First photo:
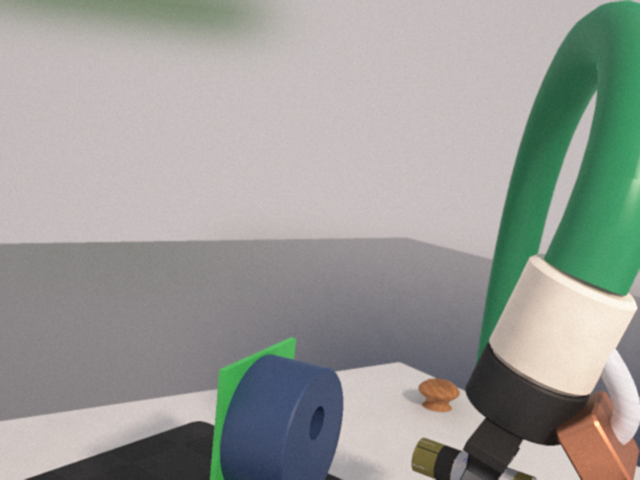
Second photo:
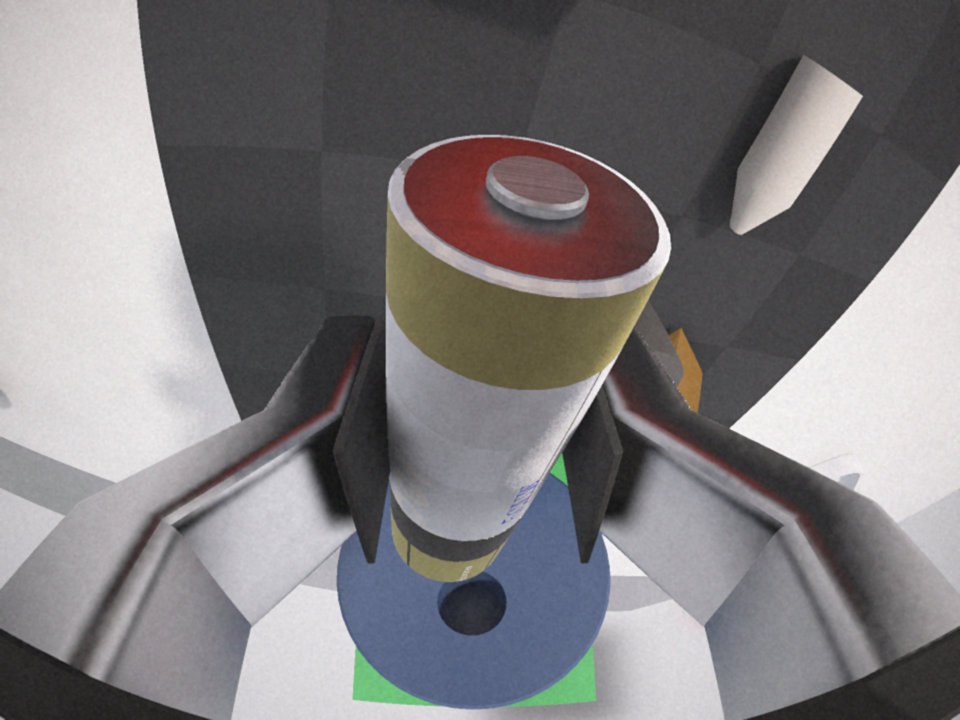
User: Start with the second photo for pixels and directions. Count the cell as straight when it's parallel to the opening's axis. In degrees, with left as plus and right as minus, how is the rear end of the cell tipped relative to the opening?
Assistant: -8°
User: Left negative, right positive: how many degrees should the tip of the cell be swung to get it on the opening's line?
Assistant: 8°
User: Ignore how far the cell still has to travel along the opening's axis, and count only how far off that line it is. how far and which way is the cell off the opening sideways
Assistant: 4 mm left
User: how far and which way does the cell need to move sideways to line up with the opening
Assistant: 4 mm right
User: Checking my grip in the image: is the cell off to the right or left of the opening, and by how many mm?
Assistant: Left, 4 mm
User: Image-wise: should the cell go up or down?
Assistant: Down
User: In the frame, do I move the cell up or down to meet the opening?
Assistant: down
